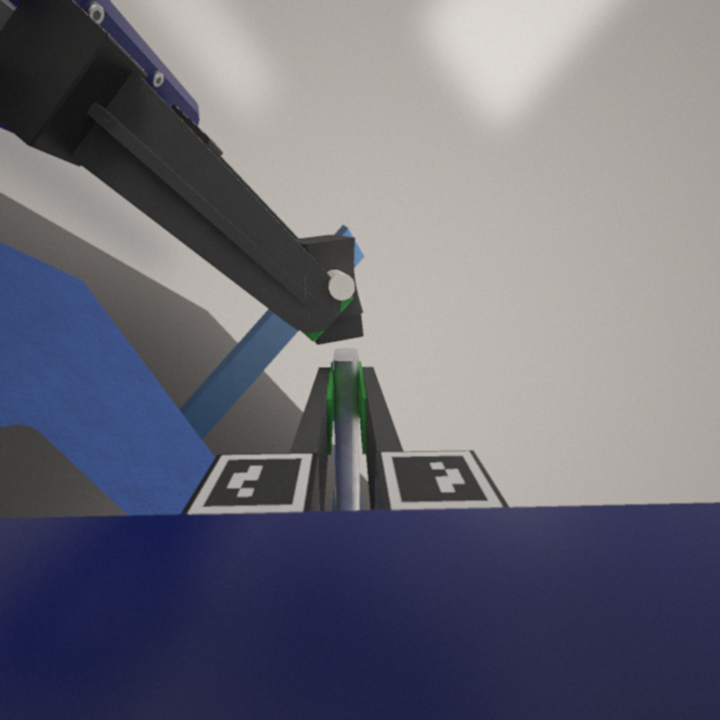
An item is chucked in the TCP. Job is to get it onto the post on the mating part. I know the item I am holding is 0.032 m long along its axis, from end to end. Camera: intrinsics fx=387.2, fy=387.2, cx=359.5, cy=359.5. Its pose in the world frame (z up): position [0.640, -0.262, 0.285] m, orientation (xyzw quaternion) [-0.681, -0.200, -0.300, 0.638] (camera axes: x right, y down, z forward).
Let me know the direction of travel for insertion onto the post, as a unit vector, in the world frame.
[0.67, 0.10, -0.73]
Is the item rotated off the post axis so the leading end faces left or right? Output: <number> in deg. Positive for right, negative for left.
7
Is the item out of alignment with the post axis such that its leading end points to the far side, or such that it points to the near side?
Far side
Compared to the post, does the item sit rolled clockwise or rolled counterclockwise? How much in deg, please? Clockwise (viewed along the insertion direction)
12 degrees counterclockwise
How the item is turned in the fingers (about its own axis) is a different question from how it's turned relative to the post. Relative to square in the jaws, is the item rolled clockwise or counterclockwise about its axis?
Counterclockwise
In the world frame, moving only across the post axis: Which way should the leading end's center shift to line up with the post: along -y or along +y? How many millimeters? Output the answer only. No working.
3 mm -y
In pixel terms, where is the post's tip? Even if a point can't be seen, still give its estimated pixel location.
[346, 353]
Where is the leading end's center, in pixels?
[332, 329]
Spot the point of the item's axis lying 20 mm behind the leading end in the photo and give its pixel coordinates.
[324, 274]
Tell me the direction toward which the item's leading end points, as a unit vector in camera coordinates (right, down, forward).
[0.11, 0.93, 0.35]
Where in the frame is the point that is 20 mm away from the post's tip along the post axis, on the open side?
[345, 297]
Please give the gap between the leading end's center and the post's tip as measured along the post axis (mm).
9
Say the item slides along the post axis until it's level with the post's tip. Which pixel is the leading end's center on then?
[332, 352]
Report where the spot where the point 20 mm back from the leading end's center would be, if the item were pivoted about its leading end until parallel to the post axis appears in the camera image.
[331, 273]
